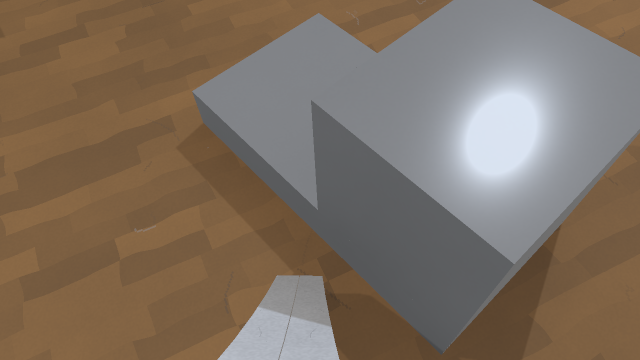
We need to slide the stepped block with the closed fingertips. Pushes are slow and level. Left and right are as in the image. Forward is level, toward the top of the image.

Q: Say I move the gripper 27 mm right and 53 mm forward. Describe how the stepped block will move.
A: It slides, and turns clockwise by about 35° (seen from above).
